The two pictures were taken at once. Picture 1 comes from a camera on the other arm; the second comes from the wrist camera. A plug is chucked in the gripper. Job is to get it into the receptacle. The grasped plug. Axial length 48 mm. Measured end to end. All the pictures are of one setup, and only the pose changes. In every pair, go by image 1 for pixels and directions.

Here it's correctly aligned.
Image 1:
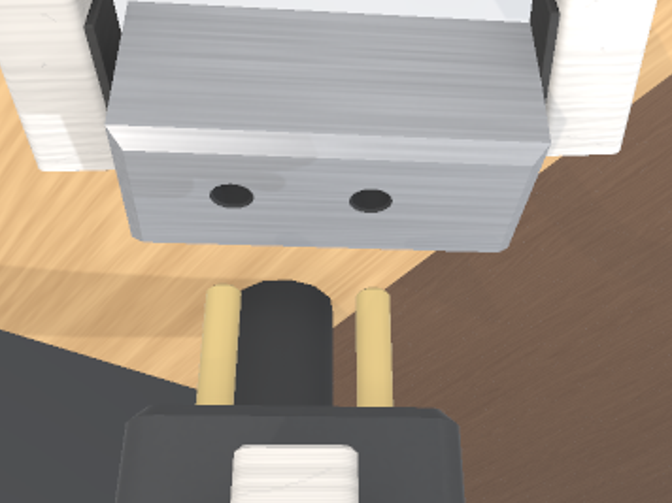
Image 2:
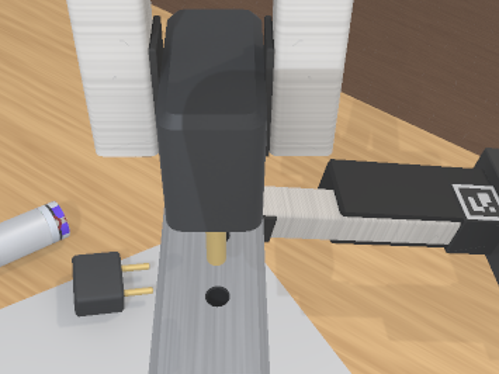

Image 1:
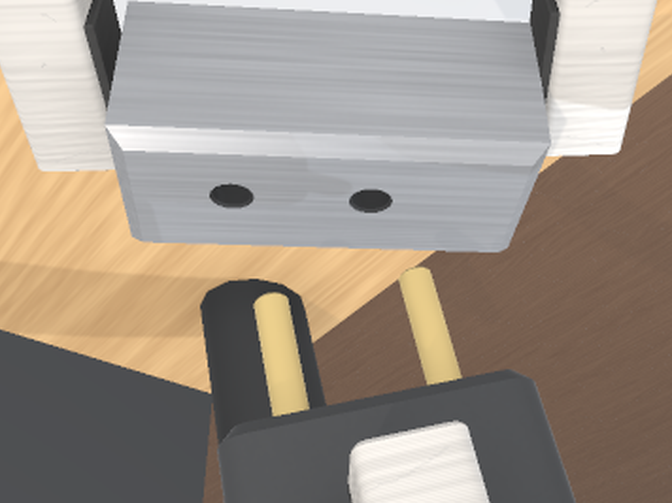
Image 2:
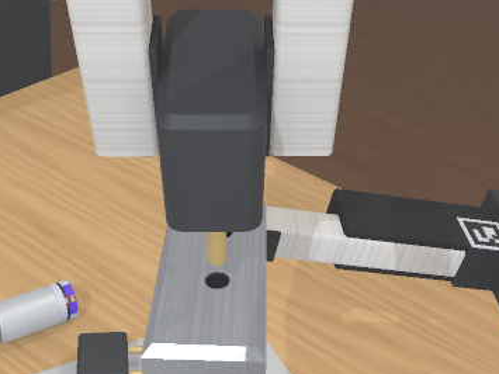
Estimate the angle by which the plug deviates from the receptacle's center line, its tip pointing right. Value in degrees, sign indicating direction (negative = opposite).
-12

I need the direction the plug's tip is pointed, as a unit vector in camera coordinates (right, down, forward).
[-0.23, -0.82, 0.53]

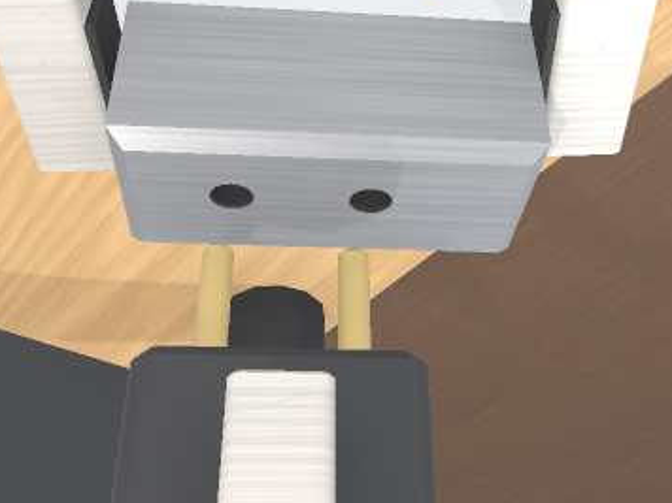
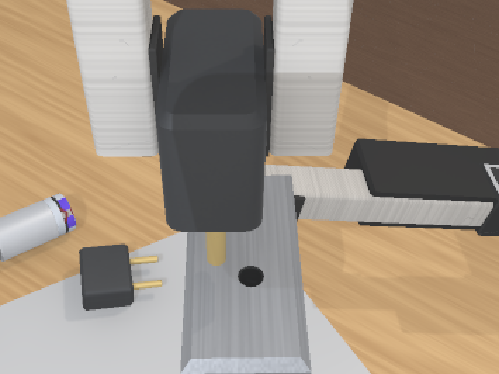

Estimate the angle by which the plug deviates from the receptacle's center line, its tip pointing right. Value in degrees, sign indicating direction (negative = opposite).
0

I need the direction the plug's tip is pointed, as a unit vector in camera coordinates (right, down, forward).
[-0.03, -0.82, 0.56]

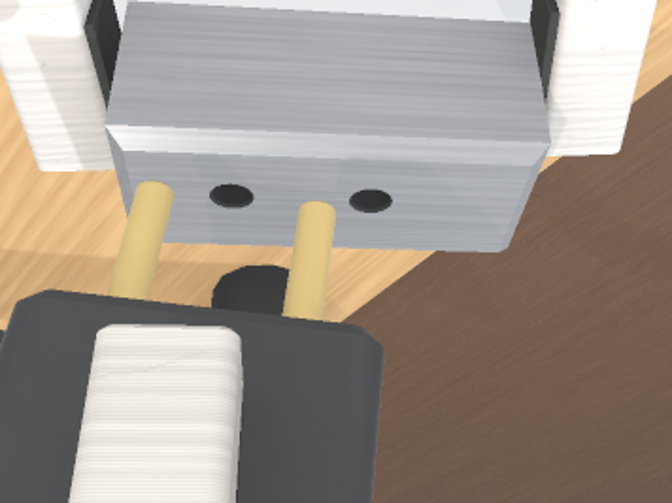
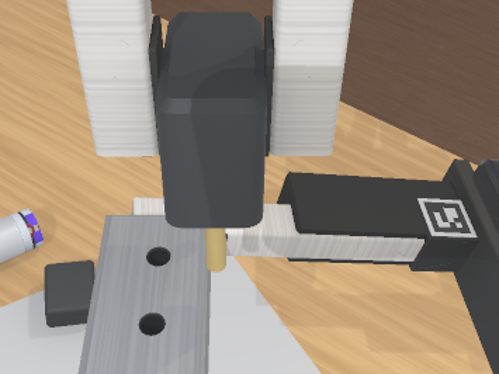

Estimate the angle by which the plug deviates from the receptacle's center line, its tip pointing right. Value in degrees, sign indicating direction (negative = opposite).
6

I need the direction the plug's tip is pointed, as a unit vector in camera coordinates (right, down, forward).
[0.08, -0.82, 0.57]

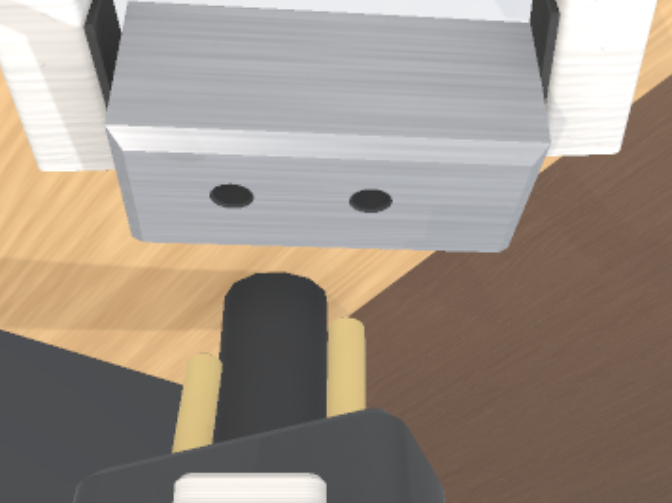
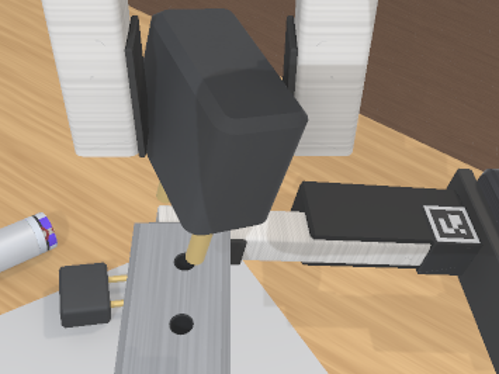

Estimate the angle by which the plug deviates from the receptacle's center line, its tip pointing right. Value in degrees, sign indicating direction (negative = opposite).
1

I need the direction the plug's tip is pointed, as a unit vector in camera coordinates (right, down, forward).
[-0.03, -0.66, 0.75]

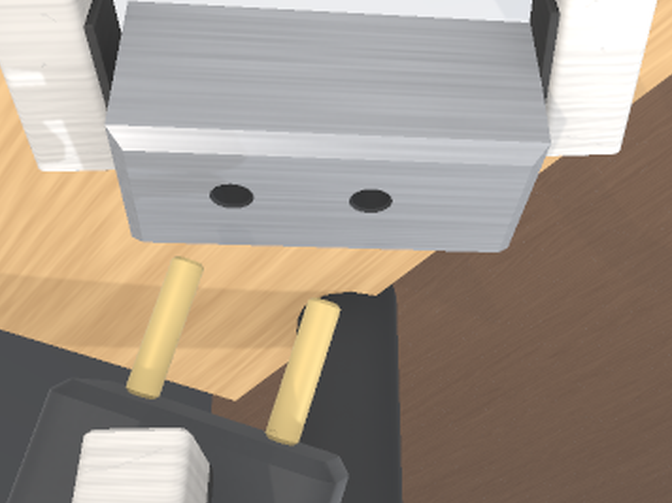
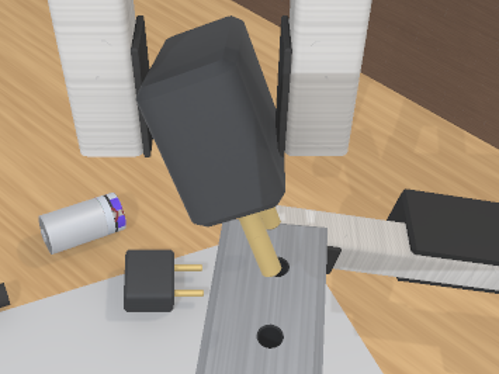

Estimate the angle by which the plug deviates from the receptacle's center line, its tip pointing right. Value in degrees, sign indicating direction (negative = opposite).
16

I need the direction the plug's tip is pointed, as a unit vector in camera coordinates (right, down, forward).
[0.29, -0.93, 0.21]
